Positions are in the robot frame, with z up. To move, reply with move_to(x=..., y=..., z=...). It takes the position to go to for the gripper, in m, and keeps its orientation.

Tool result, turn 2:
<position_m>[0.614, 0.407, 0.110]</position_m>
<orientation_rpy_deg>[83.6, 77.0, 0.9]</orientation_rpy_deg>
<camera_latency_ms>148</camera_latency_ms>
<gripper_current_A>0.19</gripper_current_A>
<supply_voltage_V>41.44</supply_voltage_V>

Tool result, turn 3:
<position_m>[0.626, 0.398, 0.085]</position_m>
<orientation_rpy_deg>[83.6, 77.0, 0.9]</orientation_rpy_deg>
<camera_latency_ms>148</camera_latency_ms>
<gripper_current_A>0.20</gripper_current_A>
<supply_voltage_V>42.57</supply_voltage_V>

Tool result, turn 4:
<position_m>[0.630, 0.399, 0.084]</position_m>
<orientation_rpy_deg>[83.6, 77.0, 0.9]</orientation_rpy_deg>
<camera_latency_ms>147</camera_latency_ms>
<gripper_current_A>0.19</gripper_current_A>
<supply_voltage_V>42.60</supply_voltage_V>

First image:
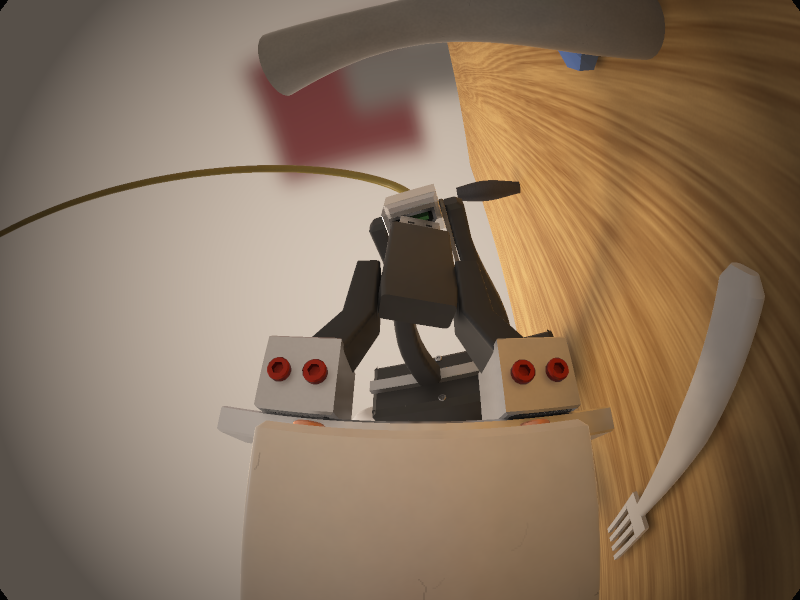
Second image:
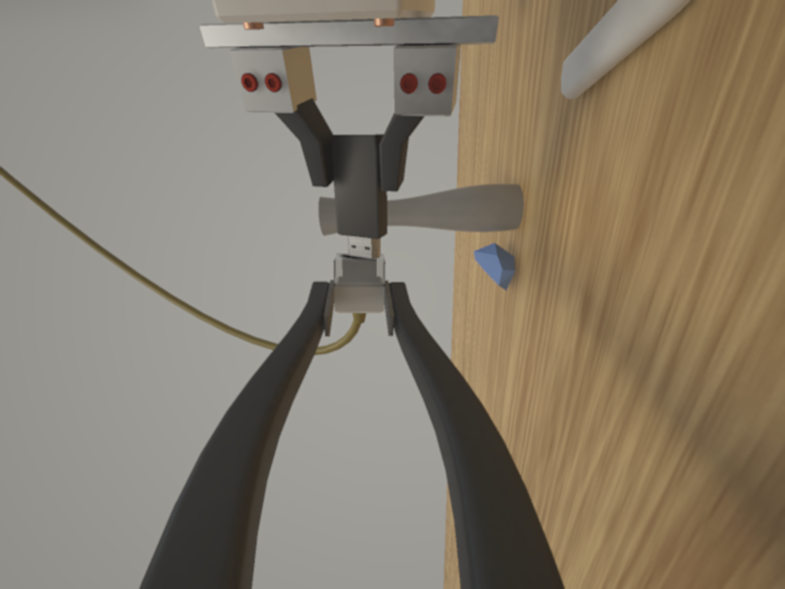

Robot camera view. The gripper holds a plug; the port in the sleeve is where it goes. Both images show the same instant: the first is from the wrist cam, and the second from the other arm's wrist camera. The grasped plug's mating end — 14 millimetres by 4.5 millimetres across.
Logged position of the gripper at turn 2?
[0.614, 0.407, 0.110]
